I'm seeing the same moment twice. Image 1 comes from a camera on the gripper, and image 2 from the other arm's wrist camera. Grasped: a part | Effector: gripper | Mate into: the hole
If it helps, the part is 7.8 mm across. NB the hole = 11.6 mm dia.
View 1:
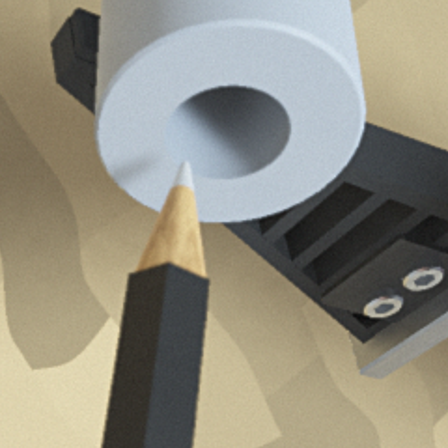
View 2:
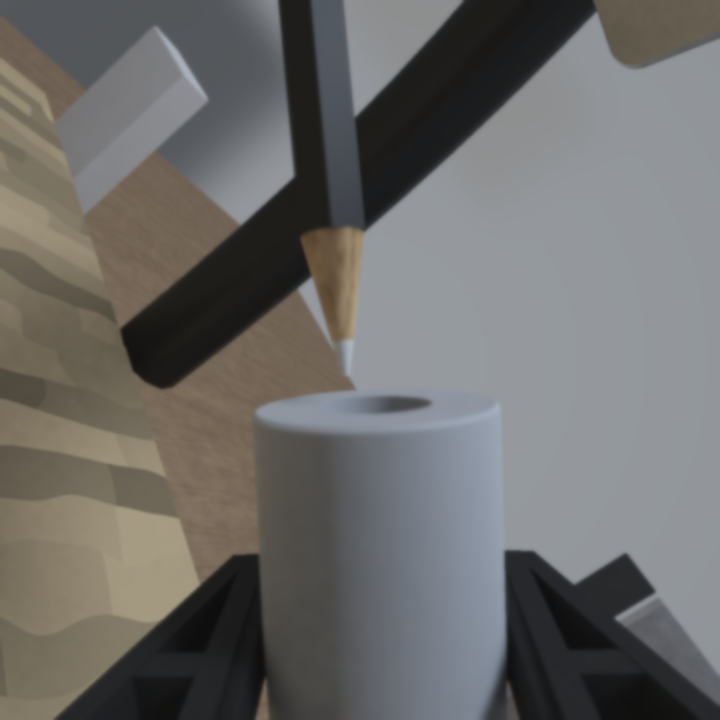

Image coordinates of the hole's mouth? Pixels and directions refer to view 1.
[226, 134]
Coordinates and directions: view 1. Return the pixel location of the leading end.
[185, 164]
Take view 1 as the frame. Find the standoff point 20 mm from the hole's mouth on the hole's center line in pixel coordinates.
[234, 306]
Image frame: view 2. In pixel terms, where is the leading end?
[345, 376]
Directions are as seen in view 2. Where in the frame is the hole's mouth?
[374, 404]
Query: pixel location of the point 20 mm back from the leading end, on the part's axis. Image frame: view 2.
[328, 189]
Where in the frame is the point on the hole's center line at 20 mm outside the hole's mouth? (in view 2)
[366, 203]
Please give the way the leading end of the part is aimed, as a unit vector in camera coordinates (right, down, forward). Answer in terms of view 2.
[0.09, 1.00, -0.02]
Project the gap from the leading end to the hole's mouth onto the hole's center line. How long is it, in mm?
3 mm
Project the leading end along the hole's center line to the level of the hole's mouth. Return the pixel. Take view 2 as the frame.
[346, 401]
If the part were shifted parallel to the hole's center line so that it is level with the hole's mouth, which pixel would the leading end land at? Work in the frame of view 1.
[184, 143]
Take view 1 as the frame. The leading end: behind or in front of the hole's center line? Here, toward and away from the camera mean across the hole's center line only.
Behind
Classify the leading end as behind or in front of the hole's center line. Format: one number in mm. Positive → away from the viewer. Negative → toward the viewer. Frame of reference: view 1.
+1
